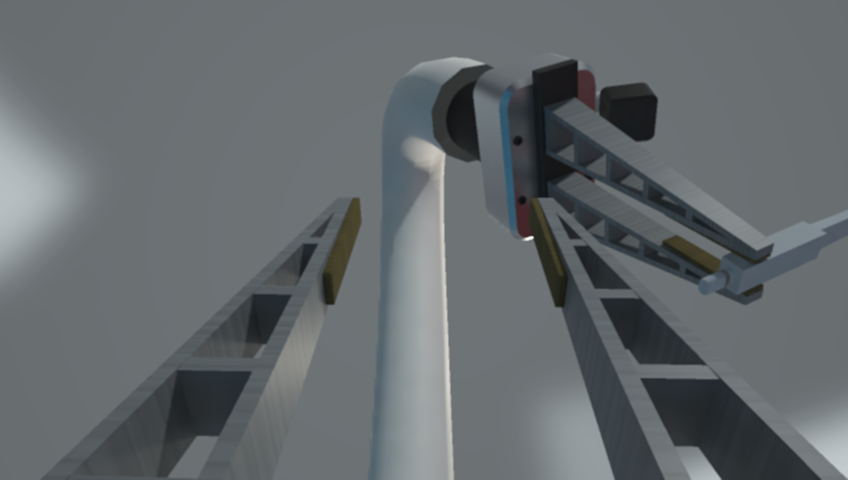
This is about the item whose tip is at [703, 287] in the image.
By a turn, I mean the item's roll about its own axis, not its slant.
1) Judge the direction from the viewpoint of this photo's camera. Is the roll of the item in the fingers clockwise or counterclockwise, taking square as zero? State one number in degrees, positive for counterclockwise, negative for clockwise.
-4.8
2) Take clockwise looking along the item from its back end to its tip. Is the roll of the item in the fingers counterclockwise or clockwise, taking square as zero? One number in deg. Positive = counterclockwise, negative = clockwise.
4.8
